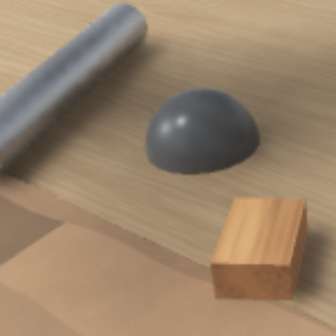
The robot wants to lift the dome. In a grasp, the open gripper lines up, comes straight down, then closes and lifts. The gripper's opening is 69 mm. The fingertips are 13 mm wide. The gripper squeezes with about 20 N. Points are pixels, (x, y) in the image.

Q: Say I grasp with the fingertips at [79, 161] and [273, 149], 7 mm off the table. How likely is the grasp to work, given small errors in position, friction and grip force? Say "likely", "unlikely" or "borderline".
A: borderline
